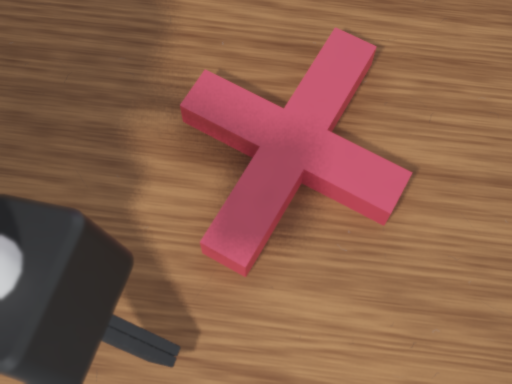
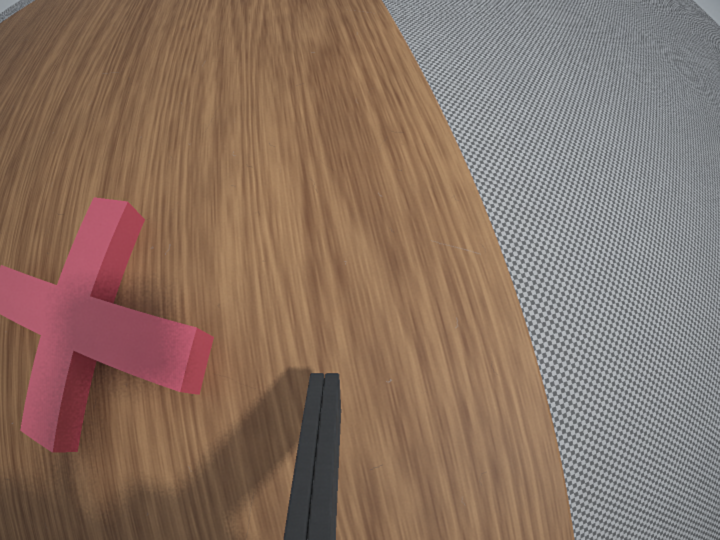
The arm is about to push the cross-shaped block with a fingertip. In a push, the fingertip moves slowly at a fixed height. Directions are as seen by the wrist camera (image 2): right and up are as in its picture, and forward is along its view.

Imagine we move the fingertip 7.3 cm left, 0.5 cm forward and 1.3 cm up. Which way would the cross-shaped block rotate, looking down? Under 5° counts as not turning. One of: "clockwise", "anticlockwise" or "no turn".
no turn
